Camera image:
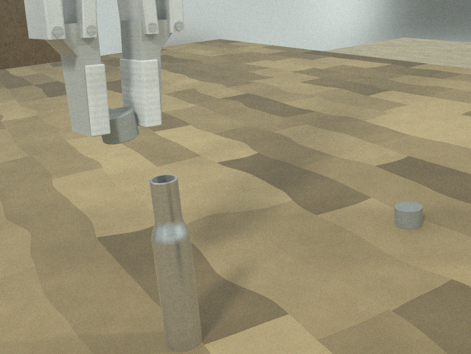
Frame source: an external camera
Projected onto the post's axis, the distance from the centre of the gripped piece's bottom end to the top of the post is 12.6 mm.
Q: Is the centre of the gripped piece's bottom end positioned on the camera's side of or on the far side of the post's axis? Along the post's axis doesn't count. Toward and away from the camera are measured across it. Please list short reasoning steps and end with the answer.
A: Lower end at (121, 137), post at (163, 178)
Gap along the axis ≈ 12.6 mm
Pushed straight on, it lands at (124, 162)
Its miss has a component of 21.9 px away from the camera
Scale that way ≈ 0.64 px/mm
Offset = 21.9 / 0.64 = 34.2 mm
Answer: far side

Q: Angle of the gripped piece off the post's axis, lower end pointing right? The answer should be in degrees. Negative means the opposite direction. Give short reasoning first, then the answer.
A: Lower end at (121, 137)
10 mm back along its center line: (115, 118)
If it were straight, that would be at (118, 117)
The difference has a component of 2.3 px left
At about 2.12 px/mm, that's 2.3 / 2.12 = 1.1 mm
Its top leans asin(1.1 / 10) = 6° that way, so its lower end points right
Answer: 6
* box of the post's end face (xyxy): [149, 174, 177, 183]
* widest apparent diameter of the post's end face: 28 px
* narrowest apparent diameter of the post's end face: 9 px
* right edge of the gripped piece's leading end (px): (139, 133)
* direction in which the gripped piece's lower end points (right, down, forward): [0.17, 0.90, 0.41]
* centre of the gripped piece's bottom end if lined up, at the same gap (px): (160, 151)
